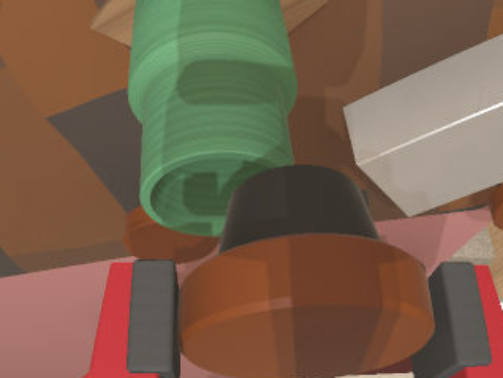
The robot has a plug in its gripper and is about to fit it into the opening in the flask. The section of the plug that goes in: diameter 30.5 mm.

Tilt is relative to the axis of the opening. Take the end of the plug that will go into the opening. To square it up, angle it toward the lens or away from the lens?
Toward the lens
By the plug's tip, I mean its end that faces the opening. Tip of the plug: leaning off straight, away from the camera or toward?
Away
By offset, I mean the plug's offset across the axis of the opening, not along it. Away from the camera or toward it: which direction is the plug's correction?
Away from the camera.
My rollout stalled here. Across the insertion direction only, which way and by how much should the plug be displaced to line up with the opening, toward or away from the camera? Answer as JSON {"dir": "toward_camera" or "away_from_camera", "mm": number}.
{"dir": "away_from_camera", "mm": 14}
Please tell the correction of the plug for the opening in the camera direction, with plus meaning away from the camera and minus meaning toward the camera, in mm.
+14 mm
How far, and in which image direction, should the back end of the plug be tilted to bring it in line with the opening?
2° to the right
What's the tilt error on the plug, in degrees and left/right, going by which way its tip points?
2° right
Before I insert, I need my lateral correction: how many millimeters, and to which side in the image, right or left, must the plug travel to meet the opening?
15 mm, left
